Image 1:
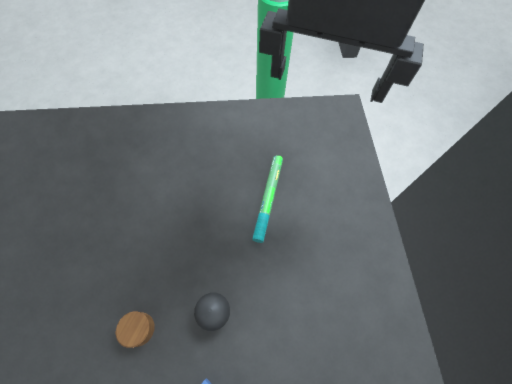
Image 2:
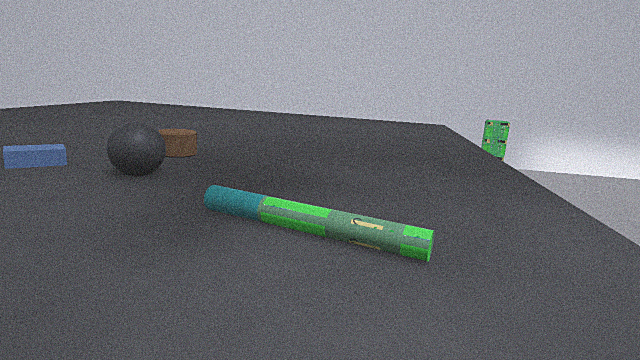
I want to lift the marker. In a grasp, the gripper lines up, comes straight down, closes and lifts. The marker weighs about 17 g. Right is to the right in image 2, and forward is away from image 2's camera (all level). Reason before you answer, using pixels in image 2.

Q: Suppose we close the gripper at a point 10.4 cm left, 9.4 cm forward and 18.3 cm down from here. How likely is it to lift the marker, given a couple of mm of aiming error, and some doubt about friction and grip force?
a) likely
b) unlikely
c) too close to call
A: Open fingertips: (138, 205) and (241, 177)
Their height above the table: 1.1 cm
Way in: clear.
Between the pads: nothing. They close 0.6 cm to the side of it.
Answer: b
